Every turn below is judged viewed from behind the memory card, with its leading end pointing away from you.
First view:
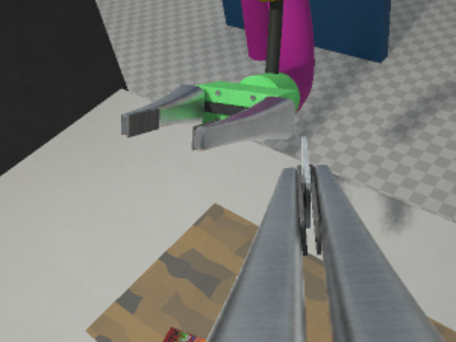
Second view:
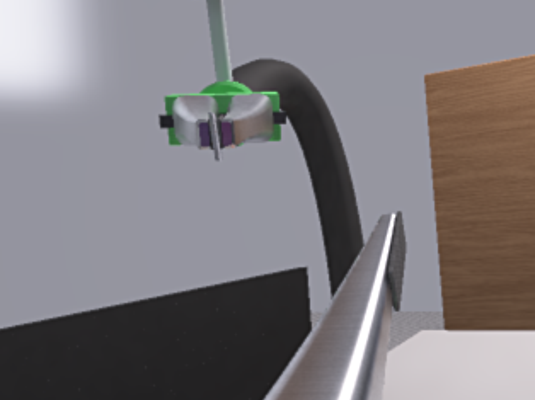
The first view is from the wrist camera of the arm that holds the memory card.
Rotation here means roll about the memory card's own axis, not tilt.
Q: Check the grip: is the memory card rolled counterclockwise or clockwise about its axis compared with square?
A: clockwise
